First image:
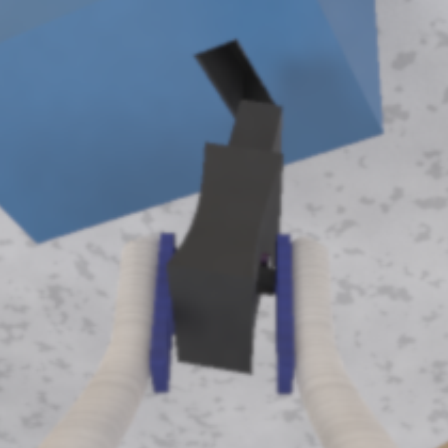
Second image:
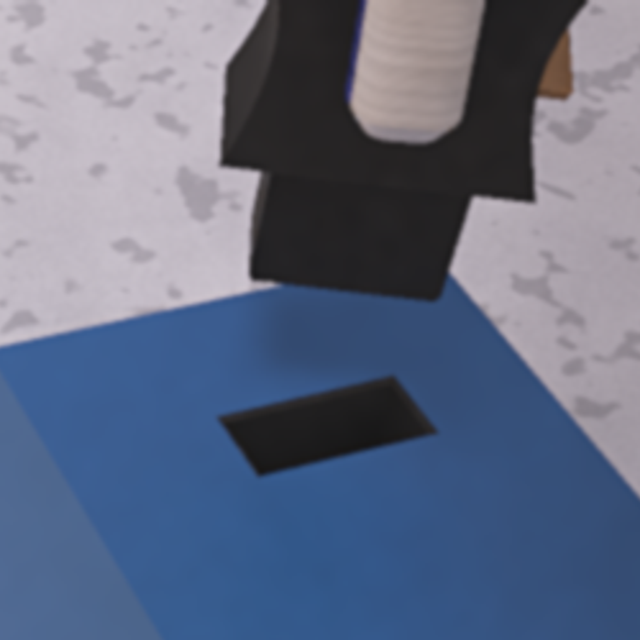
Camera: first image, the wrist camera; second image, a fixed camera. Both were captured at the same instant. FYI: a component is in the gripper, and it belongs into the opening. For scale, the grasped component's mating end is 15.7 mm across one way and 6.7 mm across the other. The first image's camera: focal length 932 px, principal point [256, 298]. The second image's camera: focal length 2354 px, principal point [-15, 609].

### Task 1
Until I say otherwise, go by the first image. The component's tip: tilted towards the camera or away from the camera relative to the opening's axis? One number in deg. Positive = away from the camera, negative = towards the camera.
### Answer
-3
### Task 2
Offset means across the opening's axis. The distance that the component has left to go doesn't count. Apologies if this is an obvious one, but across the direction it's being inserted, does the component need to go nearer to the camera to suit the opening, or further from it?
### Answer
further
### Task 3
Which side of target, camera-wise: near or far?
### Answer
Near.
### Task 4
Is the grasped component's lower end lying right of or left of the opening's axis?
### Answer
right
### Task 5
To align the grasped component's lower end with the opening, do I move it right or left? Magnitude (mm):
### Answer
left, 4 mm
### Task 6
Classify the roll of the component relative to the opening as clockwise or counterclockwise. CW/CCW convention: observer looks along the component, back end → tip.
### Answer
clockwise
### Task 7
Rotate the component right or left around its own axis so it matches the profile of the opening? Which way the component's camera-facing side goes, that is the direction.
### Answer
left
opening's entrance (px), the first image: [238, 84]
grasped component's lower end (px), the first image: [261, 137]
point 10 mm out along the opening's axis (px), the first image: [235, 124]
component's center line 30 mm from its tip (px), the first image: [222, 285]
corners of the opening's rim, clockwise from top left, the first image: [197, 56], [235, 41], [277, 111], [240, 123]
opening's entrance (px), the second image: [327, 424]
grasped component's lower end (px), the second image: [343, 263]
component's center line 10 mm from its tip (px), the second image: [366, 174]
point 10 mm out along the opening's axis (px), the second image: [345, 332]
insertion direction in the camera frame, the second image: [-0.04, 0.70, 0.71]
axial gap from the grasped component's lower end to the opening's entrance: 14 mm
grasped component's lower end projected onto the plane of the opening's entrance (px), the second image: [319, 390]
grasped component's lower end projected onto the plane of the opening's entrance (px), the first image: [264, 82]
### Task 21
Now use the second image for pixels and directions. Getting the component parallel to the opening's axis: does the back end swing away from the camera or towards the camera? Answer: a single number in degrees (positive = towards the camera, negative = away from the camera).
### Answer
-8
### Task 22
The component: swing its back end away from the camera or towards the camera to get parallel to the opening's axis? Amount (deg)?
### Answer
away, 8°
